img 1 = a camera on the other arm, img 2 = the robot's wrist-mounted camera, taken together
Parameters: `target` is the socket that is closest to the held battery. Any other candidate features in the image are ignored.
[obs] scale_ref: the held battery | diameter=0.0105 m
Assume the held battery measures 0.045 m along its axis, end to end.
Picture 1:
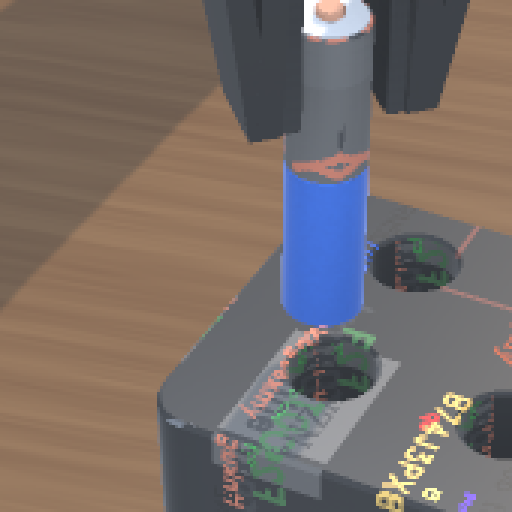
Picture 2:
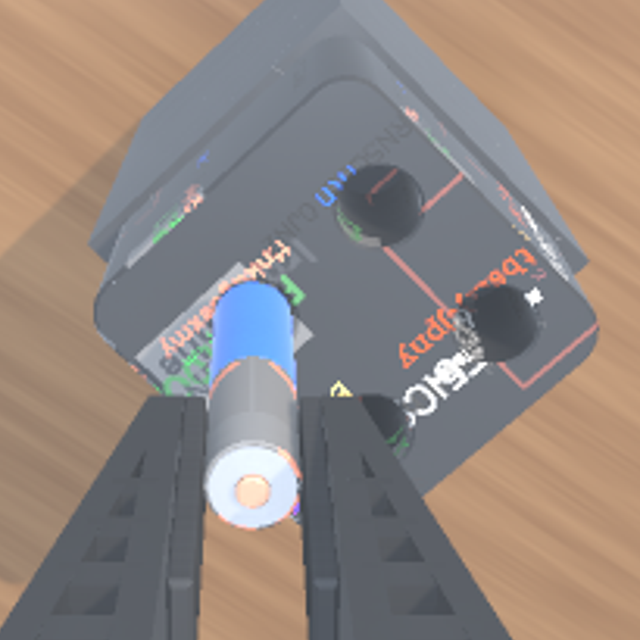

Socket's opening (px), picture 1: [332, 367]
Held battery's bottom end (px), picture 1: [322, 302]
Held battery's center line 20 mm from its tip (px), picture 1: [326, 178]
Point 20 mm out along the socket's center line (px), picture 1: [331, 245]
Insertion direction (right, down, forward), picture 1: [0.01, 0.79, 0.61]
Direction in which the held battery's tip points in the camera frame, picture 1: [-0.03, 0.78, 0.63]
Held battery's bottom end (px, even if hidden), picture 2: [252, 317]
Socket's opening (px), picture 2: [254, 320]
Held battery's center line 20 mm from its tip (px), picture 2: [252, 384]
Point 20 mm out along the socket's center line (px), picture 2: [250, 380]
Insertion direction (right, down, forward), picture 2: [0.03, -0.23, 0.97]
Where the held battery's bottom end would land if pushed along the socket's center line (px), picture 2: [254, 295]
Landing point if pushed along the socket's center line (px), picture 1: [323, 350]

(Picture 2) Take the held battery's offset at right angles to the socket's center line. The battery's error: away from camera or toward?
Toward the camera.

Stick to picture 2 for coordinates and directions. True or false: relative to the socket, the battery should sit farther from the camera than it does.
True

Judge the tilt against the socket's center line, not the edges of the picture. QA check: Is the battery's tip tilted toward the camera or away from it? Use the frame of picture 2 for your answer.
The tip is tilted 1.6° toward the camera.

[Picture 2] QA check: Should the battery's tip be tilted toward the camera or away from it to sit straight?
The tip should be tilted 1.6° away from the camera.

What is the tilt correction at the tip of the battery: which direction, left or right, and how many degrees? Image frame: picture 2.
Right, 1.6°

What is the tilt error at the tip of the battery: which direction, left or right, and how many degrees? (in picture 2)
Left, 1.6°
